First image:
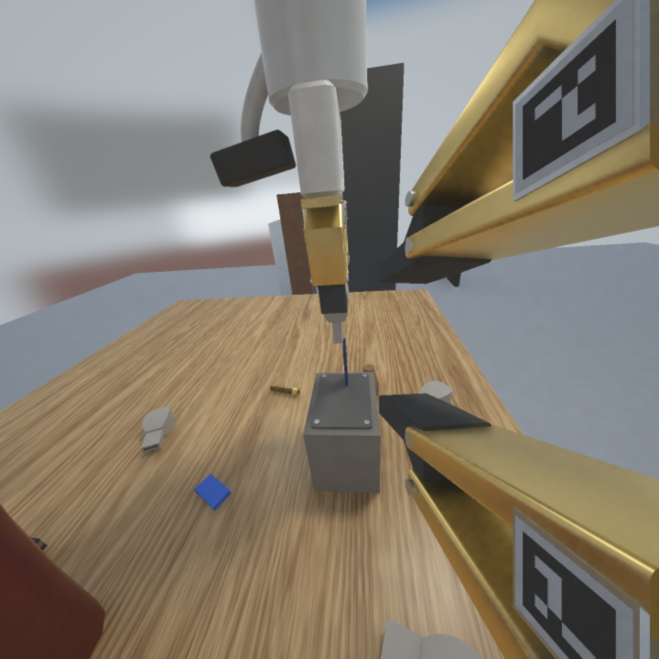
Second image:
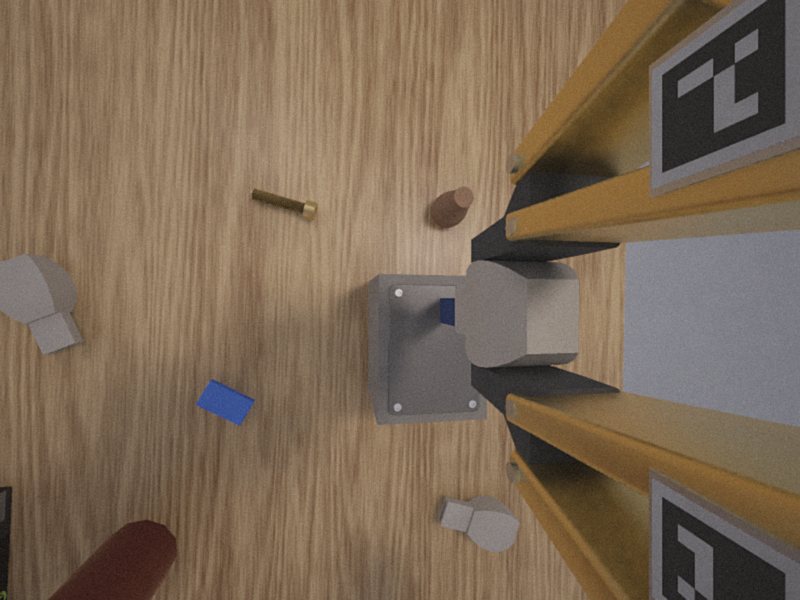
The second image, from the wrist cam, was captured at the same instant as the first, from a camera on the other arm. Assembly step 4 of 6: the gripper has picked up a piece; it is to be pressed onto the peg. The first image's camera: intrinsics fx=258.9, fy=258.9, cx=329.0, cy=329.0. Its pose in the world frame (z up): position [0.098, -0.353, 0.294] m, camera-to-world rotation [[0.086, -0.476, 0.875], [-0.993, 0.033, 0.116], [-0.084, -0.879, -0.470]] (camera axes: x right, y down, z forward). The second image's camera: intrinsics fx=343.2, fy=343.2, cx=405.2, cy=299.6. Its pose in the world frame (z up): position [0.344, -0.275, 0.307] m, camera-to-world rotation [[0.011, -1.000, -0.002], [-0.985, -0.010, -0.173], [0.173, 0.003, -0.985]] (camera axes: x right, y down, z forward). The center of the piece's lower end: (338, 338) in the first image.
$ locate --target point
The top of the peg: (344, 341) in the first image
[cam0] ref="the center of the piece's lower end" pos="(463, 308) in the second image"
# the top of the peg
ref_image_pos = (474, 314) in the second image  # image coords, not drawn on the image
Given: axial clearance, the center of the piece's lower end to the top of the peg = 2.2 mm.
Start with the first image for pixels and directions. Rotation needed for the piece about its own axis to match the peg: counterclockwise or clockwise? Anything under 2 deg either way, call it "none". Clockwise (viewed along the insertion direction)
none
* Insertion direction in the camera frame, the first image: [0.08, 0.88, 0.47]
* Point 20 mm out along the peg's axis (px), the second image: (491, 316)
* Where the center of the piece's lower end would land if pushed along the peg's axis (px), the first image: (338, 340)

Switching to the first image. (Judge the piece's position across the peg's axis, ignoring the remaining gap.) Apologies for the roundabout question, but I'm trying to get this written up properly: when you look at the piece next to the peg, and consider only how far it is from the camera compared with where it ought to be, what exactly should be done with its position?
Move it closer to the camera

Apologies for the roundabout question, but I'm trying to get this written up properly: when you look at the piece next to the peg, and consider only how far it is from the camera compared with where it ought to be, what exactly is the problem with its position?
It's too far from the camera
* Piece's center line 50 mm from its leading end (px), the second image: (516, 313)

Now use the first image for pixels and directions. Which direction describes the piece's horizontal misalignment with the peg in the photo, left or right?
Left
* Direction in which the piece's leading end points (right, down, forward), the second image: [-0.17, 0.00, 0.98]
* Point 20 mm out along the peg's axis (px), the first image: (343, 325)
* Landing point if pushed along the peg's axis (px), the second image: (462, 308)

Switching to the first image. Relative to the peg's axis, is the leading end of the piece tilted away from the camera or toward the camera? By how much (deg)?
0 deg
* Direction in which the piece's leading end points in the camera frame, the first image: [0.08, 0.88, 0.47]
